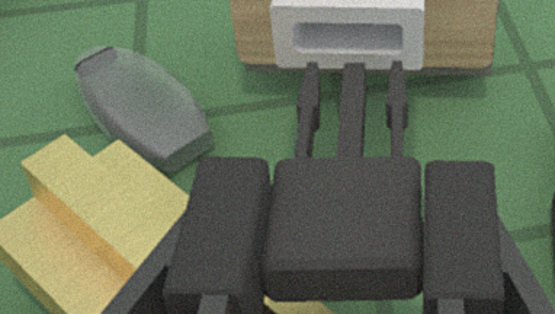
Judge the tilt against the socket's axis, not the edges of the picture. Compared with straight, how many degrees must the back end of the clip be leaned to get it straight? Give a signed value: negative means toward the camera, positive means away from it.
+2°
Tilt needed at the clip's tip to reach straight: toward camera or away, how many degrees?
Toward, 2°
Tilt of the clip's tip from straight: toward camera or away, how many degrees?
Away, 2°
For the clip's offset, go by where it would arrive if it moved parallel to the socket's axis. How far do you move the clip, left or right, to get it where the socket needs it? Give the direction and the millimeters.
2.0 mm left
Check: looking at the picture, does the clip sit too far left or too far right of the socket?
Too far right
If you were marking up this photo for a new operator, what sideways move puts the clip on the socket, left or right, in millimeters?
Left, 2.0 mm
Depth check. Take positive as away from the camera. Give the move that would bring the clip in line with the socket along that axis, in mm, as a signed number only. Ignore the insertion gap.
-4.7
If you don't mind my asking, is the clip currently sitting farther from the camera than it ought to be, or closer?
farther
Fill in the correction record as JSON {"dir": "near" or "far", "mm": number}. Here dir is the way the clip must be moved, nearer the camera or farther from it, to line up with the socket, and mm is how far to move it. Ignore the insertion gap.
{"dir": "near", "mm": 4.7}
